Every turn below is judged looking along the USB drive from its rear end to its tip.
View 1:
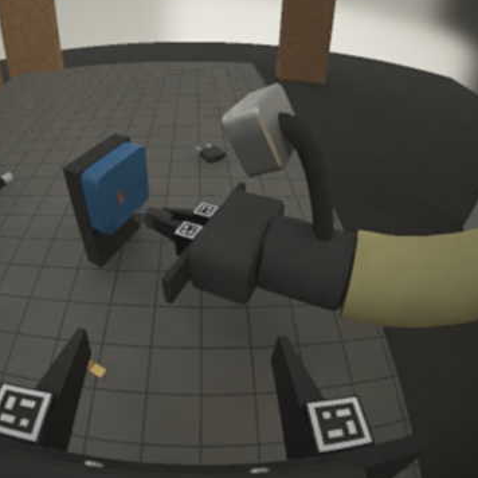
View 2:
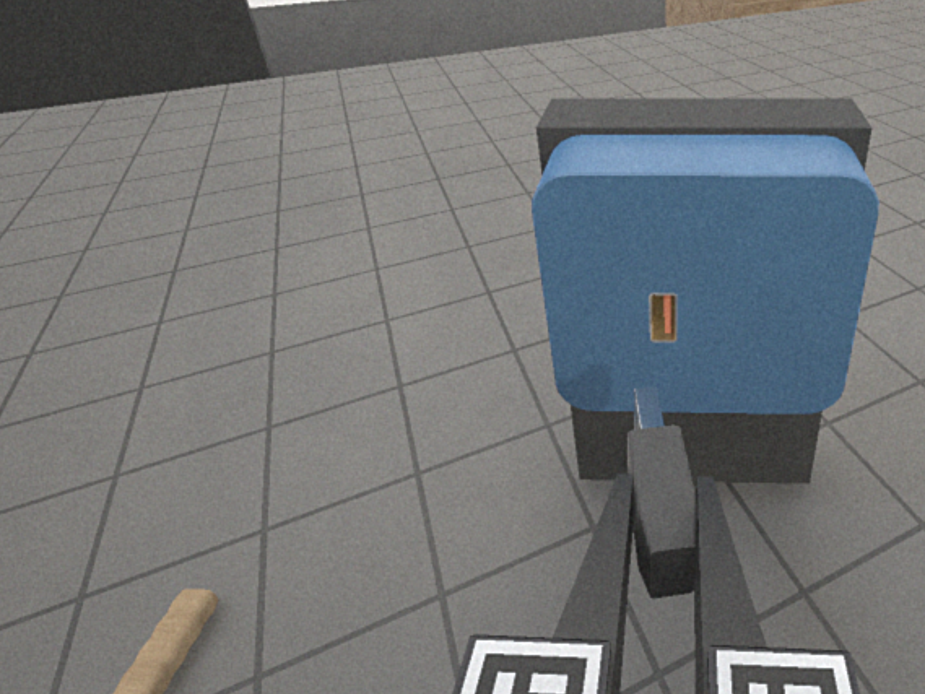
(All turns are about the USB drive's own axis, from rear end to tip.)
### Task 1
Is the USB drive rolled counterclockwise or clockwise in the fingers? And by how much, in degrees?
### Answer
0 degrees
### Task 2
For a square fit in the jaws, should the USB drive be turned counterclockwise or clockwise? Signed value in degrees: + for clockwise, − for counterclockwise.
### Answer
0
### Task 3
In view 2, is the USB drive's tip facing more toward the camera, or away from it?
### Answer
away
